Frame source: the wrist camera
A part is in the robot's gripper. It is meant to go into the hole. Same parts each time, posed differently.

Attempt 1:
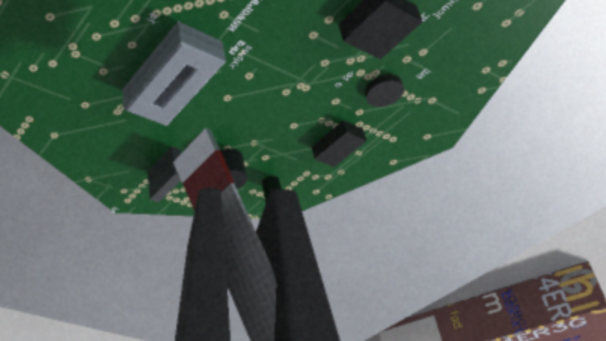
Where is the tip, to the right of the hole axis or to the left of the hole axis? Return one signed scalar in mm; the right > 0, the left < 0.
+1.5
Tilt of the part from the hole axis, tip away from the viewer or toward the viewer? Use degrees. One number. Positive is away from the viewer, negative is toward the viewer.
-12.8
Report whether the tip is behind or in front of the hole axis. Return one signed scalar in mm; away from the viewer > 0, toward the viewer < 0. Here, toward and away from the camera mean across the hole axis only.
+1.4
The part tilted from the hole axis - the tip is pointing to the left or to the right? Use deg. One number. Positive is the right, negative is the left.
-14.0
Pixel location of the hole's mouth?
(173, 87)

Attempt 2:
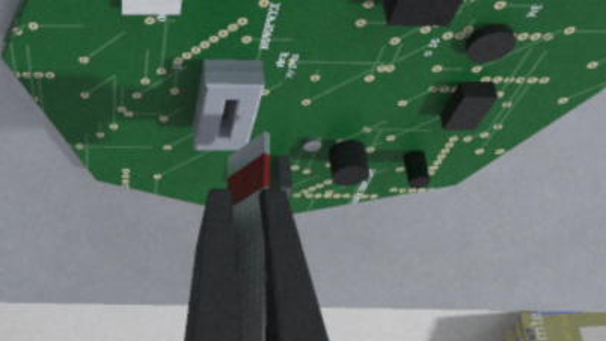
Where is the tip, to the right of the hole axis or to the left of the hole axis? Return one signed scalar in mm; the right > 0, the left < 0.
+3.0
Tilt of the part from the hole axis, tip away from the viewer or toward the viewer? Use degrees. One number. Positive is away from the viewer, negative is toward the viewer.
+1.3
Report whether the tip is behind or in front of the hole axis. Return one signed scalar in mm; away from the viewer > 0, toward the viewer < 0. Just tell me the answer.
+3.1
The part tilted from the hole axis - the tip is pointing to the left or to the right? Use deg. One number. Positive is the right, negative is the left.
+5.2
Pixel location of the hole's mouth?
(227, 120)

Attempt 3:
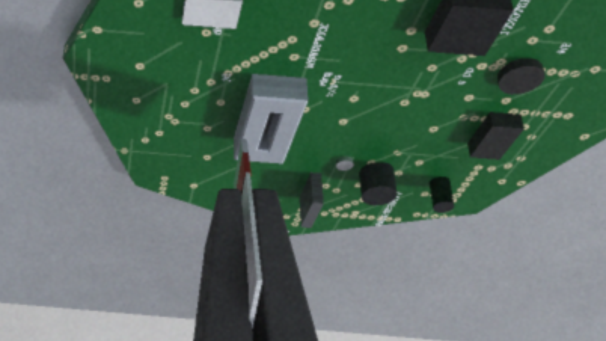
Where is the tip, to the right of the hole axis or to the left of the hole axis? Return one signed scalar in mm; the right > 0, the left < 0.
-4.8
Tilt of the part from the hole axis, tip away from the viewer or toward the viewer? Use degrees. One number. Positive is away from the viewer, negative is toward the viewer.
+21.5
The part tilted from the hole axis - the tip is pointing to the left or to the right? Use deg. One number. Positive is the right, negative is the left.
-3.1
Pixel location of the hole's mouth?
(268, 133)

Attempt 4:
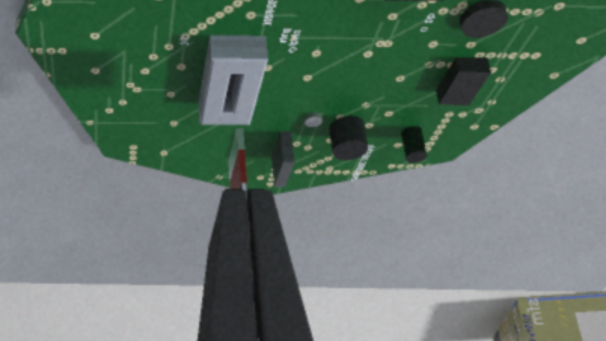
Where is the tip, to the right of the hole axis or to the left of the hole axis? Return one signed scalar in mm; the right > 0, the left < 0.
0.0
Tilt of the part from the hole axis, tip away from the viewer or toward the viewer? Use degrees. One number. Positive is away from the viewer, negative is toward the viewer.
0.0
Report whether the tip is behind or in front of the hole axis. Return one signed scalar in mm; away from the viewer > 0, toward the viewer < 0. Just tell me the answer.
0.0
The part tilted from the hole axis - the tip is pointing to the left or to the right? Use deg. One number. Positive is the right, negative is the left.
0.0
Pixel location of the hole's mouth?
(231, 95)

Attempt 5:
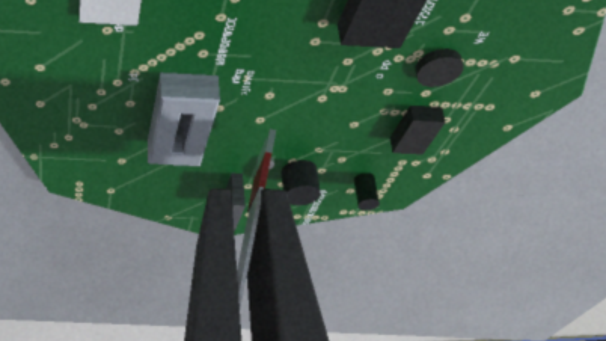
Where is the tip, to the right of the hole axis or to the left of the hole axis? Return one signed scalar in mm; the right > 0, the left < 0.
+13.0
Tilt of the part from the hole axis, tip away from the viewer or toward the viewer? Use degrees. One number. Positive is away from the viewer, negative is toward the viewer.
-5.1
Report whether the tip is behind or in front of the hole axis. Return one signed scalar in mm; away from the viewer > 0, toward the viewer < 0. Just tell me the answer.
+3.0
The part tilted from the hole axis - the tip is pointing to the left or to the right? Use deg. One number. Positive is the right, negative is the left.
+14.4
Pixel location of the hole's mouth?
(182, 135)
